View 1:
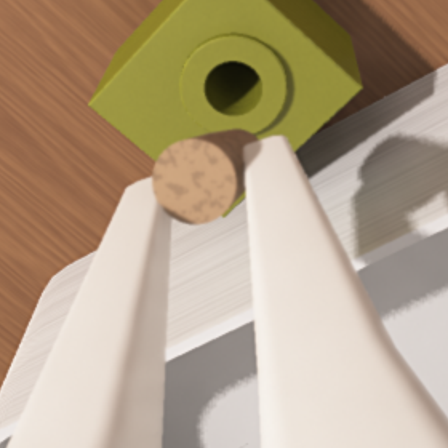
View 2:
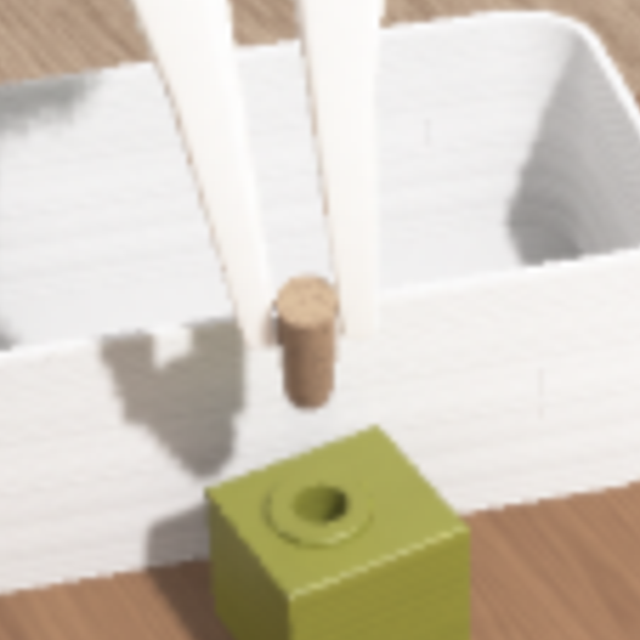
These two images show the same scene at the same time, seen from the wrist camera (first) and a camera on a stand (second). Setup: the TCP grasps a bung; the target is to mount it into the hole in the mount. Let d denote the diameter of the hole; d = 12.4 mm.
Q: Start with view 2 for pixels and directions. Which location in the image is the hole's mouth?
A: (320, 504)
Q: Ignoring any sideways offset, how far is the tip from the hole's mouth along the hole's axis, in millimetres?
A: 29.7 mm
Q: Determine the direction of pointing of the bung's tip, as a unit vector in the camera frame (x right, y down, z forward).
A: [0.00, 0.52, 0.86]
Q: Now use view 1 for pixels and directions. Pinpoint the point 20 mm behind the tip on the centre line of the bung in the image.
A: (214, 170)
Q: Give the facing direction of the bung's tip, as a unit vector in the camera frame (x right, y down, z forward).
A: [0.21, -0.09, 0.97]
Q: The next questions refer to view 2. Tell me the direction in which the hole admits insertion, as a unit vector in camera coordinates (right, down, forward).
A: [0.04, 0.78, 0.63]
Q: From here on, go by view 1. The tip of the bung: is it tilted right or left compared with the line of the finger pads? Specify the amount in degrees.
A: 6° right
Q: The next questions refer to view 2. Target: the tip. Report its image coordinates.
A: (308, 390)
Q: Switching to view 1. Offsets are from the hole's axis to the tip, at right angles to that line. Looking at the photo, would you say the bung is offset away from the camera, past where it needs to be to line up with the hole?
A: Yes
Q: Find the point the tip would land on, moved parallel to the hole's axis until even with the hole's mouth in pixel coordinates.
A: (243, 97)
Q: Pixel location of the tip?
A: (237, 156)
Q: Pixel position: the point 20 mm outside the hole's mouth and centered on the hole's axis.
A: (228, 125)
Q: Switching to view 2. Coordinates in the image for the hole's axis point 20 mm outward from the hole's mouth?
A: (316, 433)
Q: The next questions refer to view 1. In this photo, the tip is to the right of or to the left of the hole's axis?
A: Right
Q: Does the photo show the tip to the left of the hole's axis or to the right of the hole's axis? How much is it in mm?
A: 2.3 mm right
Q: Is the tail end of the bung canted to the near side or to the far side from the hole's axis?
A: Near side
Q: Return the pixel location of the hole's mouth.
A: (233, 88)
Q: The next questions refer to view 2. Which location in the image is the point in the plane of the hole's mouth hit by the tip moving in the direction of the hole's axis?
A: (314, 496)
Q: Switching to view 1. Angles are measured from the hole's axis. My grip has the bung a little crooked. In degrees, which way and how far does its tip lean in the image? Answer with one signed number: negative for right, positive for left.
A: -10°
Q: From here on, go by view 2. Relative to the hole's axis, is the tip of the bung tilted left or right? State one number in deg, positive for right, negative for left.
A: -1
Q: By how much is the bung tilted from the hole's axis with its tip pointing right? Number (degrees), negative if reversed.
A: -1
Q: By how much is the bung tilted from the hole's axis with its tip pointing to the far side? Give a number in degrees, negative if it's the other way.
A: 20
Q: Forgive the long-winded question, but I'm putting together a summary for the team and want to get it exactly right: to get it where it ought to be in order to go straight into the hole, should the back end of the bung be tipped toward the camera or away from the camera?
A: Away
